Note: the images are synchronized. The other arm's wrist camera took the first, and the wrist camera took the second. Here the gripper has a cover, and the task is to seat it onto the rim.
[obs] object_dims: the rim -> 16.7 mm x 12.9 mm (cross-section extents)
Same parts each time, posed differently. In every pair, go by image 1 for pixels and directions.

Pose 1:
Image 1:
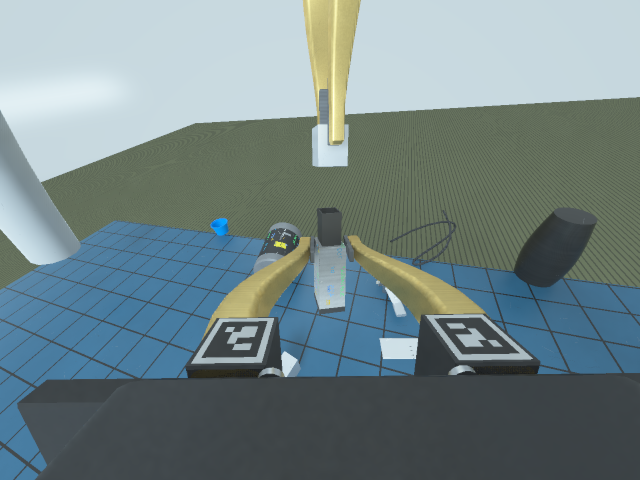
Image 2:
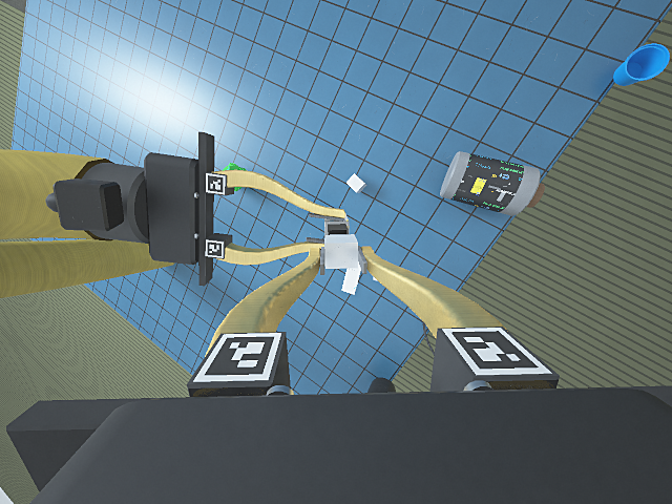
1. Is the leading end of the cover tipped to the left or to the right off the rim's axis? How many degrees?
0°
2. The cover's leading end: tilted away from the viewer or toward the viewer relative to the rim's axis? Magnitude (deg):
0°
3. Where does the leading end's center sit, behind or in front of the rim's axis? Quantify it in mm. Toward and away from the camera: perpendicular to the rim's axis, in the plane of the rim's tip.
0.0 mm

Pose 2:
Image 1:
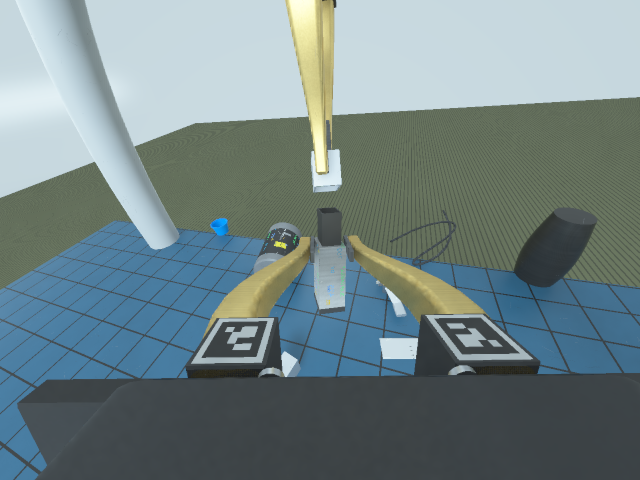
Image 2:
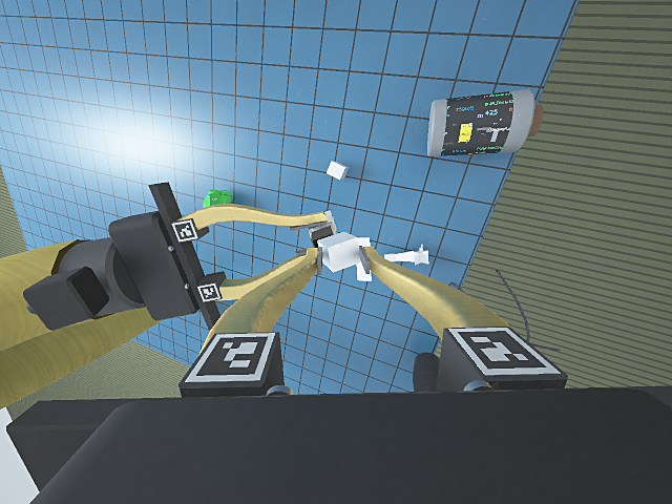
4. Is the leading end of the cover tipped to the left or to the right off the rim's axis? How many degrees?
right, 4°
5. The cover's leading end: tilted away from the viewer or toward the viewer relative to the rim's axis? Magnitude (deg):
toward, 18°
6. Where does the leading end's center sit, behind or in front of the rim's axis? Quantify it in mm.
behind, 6.9 mm

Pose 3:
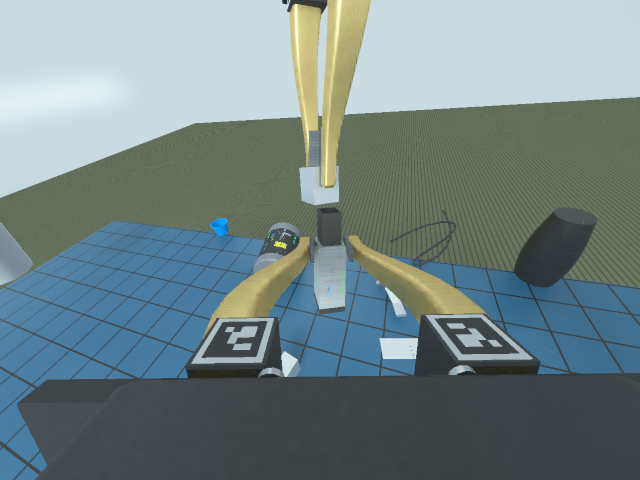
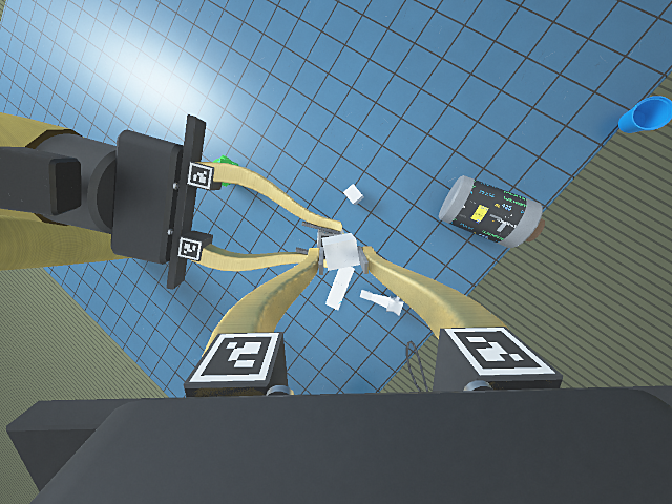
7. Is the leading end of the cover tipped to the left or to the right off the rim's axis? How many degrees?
right, 2°
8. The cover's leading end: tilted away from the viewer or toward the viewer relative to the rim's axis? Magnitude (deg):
toward, 1°
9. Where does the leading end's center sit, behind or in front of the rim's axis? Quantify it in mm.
behind, 2.7 mm

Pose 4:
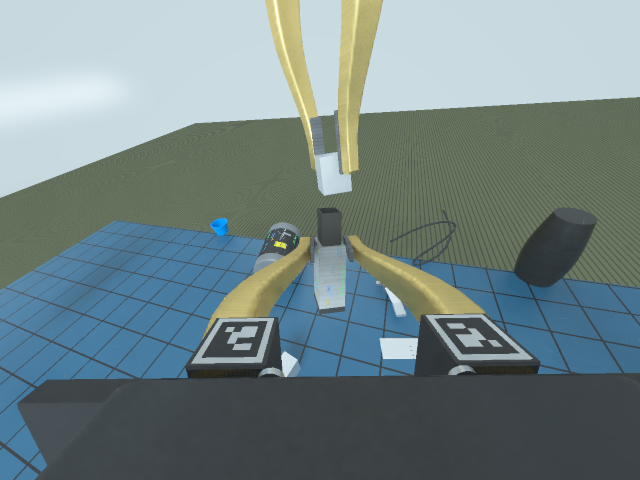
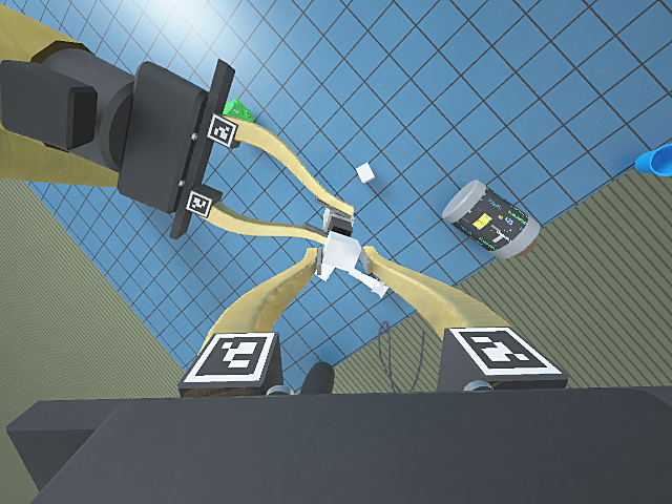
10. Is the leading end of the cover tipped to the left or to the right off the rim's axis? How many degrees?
right, 6°
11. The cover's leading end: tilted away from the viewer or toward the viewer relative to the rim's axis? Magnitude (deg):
away, 4°
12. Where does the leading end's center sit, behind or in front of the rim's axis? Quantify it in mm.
behind, 0.8 mm

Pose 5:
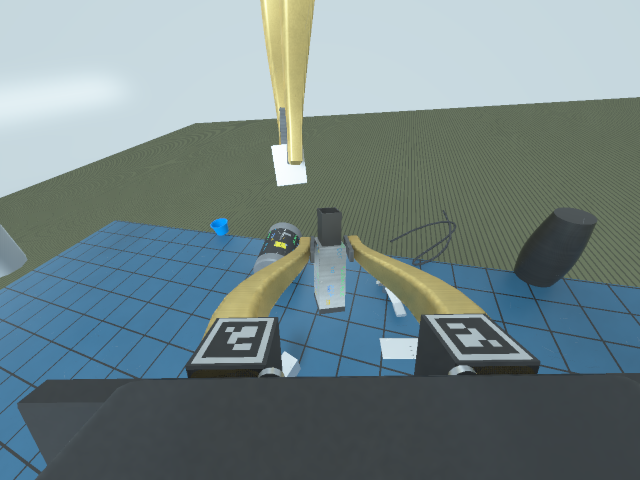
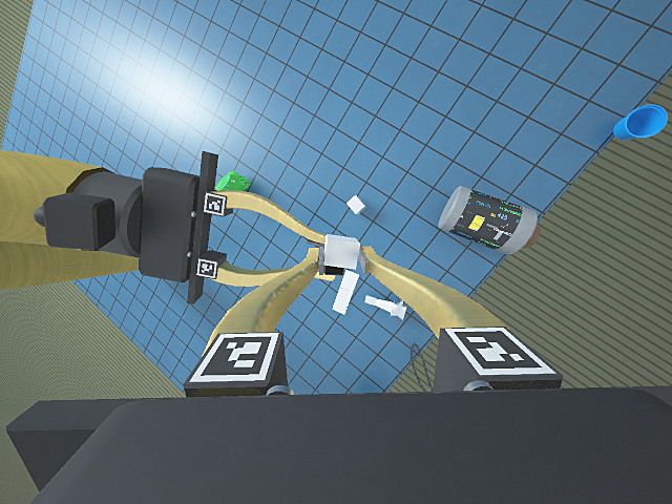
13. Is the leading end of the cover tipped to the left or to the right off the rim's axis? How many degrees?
right, 5°
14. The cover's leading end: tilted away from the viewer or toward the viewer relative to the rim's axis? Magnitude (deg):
toward, 1°
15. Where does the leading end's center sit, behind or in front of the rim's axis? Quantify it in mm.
in front, 2.3 mm

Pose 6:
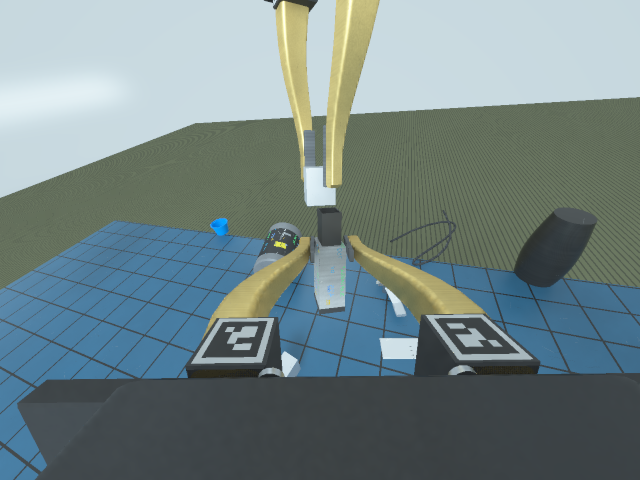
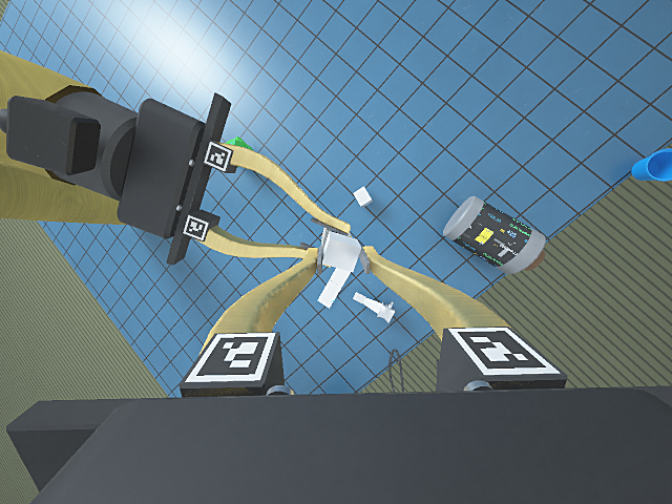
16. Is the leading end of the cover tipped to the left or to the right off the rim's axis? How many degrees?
0°
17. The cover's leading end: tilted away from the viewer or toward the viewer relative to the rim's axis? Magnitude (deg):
0°
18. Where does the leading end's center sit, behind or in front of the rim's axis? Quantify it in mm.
in front, 1.4 mm
